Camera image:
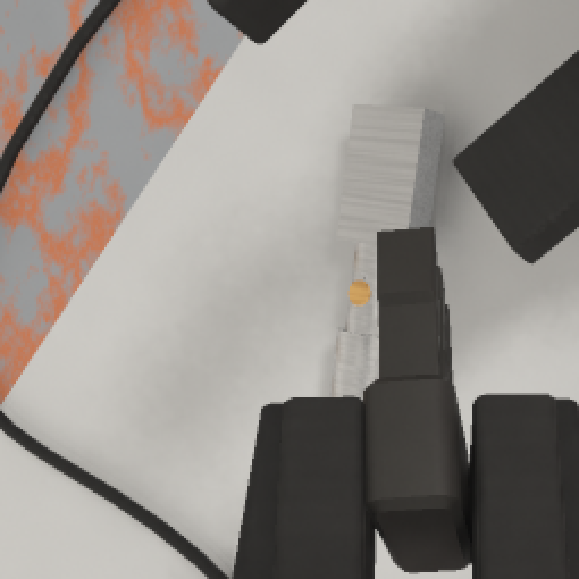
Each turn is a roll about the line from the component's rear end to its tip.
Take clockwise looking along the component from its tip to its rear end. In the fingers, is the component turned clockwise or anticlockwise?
clockwise
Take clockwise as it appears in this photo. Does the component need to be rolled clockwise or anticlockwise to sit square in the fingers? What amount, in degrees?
clockwise, 6 degrees
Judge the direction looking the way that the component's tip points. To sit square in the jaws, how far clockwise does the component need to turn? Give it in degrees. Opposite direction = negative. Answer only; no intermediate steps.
6
